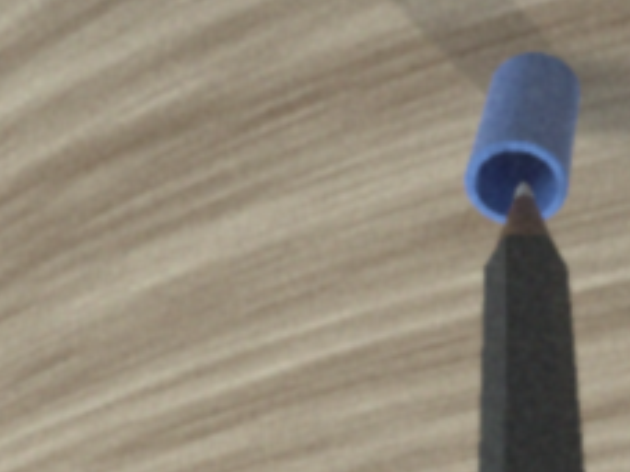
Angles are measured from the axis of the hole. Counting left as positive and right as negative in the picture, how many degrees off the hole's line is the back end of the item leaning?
-5.1°

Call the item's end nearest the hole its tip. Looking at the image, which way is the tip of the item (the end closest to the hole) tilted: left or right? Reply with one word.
left

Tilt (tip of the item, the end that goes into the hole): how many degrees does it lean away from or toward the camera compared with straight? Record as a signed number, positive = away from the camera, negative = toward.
5.5°

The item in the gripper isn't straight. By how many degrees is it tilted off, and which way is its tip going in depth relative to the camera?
5.5°, tip away from the camera

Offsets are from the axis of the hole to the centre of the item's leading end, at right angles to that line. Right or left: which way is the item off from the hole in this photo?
It's off to the right.

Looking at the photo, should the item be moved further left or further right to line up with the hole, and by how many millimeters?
Further left, 1.1 mm

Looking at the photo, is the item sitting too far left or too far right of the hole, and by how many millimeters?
Too far right, 1.1 mm
